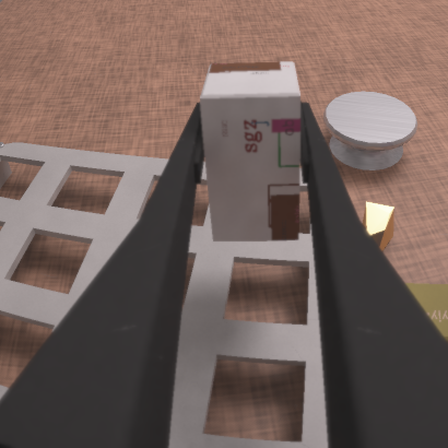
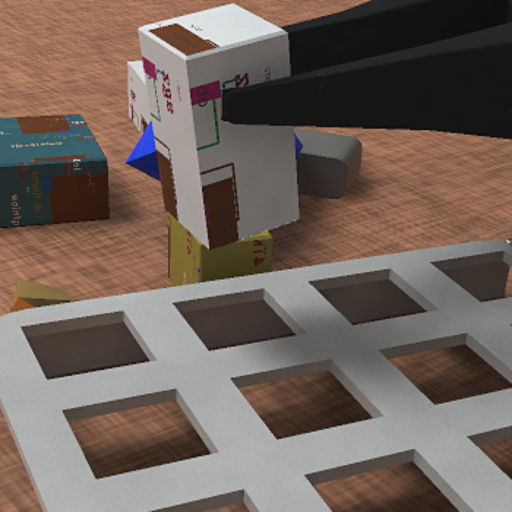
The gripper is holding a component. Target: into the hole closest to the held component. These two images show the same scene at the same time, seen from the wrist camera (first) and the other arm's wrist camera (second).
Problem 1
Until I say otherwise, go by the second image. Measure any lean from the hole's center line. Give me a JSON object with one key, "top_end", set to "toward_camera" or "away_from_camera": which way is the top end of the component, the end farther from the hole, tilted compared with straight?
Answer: {"top_end": "toward_camera"}
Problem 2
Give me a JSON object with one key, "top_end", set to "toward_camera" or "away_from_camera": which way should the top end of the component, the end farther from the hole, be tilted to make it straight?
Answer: {"top_end": "away_from_camera"}
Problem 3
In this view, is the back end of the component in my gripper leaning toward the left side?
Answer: Yes
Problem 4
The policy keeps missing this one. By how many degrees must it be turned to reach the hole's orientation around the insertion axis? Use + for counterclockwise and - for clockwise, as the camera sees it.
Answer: -5.3°
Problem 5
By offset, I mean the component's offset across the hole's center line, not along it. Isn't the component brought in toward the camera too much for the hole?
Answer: Yes
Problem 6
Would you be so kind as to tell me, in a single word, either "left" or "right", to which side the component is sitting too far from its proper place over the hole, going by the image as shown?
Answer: left
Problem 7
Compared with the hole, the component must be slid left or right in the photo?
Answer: Right
